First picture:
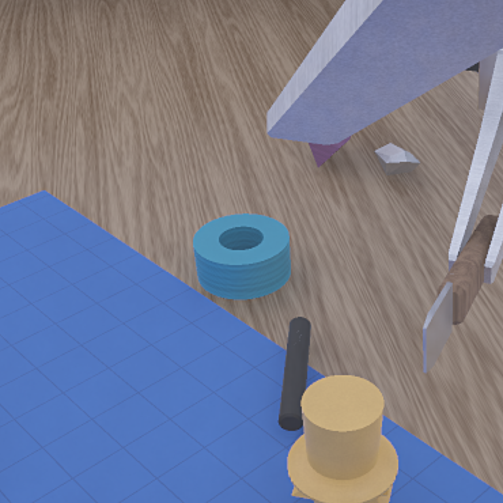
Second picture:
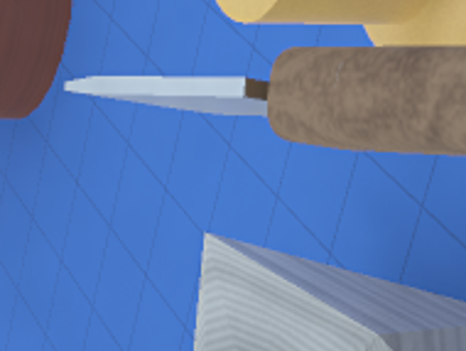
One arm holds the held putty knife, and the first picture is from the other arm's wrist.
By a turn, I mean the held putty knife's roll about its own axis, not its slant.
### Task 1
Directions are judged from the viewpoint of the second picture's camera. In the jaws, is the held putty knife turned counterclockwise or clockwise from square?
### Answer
clockwise
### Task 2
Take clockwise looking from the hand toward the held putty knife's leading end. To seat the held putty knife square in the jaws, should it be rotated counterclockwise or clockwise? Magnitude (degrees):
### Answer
counterclockwise, 7°
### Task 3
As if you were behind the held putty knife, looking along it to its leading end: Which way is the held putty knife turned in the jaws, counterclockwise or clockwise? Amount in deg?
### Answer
clockwise, 7°
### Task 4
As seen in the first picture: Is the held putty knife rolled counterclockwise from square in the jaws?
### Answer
yes
